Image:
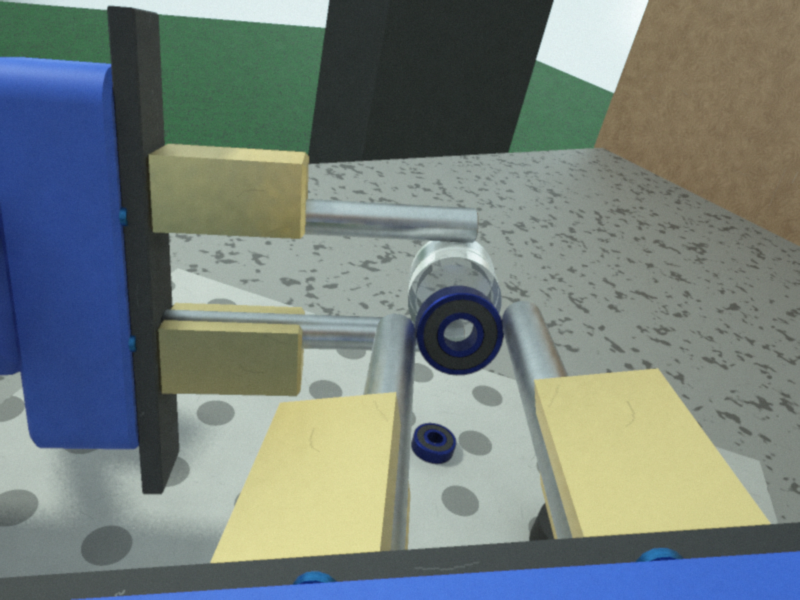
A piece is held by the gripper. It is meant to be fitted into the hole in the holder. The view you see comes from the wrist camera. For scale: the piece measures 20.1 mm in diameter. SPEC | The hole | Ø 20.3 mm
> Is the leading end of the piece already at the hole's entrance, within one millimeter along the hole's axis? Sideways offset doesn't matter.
No
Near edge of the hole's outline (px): (451, 264)
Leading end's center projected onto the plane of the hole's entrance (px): (454, 301)
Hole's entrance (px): (454, 301)

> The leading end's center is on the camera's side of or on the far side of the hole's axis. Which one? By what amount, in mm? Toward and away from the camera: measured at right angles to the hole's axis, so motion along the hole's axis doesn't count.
0.0 mm
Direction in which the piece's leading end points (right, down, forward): [-0.05, -0.29, 0.96]
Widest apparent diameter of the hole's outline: 78 px
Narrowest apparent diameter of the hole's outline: 72 px
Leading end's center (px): (456, 326)
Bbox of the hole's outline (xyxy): [415, 264, 493, 337]
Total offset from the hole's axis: 0.0 mm
